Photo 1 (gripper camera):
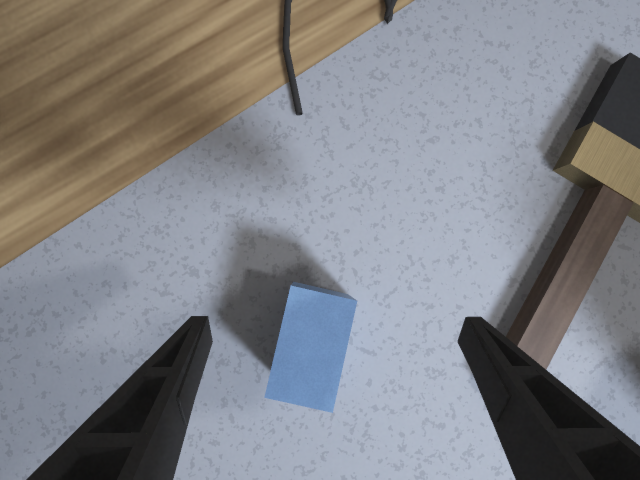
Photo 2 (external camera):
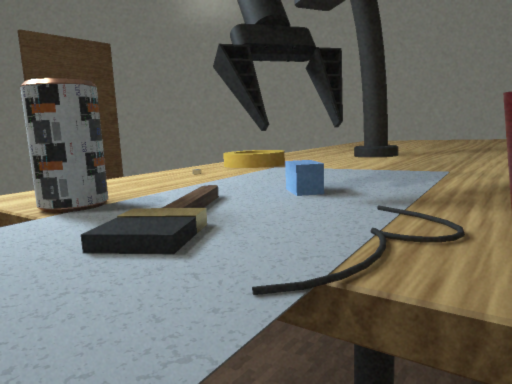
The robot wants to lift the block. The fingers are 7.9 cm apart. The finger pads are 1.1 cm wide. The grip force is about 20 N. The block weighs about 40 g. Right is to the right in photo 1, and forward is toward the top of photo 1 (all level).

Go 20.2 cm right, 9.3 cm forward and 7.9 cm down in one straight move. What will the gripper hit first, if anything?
The paintbrush
